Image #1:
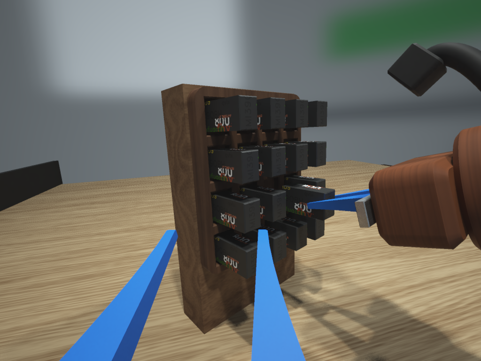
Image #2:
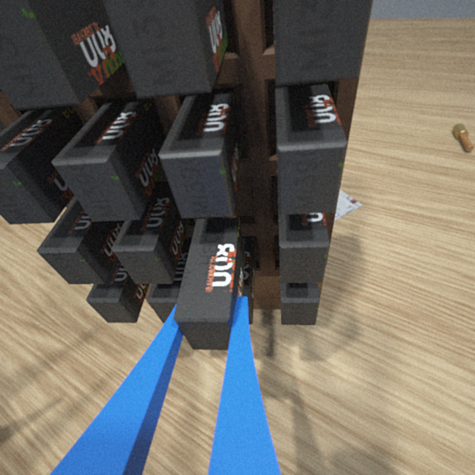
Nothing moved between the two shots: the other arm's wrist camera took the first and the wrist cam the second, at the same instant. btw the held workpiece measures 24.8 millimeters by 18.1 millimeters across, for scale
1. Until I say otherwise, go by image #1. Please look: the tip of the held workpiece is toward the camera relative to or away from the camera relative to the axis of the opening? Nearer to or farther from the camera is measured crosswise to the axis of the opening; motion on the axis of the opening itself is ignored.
toward
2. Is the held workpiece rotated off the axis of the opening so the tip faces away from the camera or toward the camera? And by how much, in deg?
0 degrees
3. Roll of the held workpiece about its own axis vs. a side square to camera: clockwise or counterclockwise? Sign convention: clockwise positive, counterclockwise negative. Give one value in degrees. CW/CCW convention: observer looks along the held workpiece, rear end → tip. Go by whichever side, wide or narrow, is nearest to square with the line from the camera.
-19
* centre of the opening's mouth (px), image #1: (272, 192)
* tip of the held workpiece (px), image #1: (287, 196)
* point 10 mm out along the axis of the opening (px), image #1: (279, 193)
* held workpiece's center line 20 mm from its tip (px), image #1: (304, 199)
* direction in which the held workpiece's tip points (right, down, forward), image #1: [-0.66, -0.12, 0.74]
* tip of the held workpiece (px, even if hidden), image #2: (222, 236)
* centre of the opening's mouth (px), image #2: (229, 204)
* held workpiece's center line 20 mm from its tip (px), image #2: (217, 273)
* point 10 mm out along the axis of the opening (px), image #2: (227, 218)
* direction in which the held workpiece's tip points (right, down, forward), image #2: [0.06, -0.74, 0.67]
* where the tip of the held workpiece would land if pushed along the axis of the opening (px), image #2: (227, 204)
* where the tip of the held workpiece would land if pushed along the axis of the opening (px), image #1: (271, 192)
